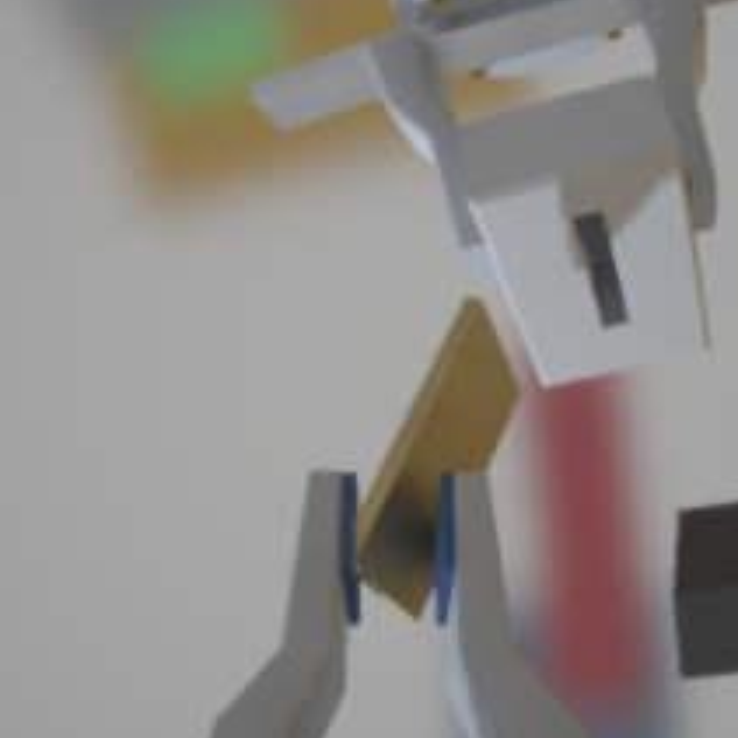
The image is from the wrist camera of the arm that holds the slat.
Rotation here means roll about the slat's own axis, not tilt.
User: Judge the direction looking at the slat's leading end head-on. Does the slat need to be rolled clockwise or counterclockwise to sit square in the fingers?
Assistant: counterclockwise
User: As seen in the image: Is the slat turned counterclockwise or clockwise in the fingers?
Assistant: counterclockwise
